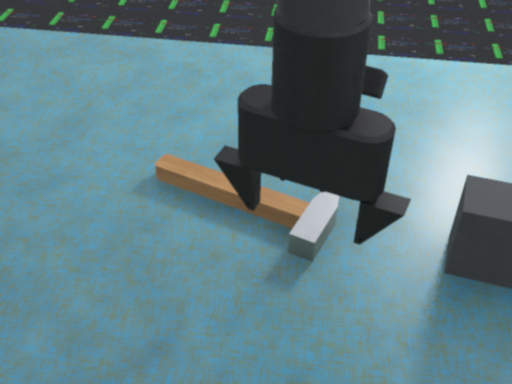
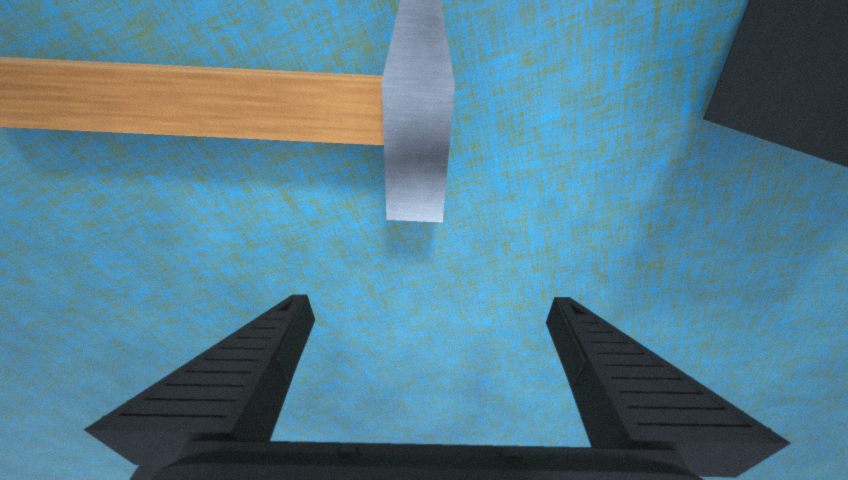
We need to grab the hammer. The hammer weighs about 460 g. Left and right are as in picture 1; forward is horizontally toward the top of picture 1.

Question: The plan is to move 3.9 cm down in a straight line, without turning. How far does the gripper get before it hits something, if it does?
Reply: All the way
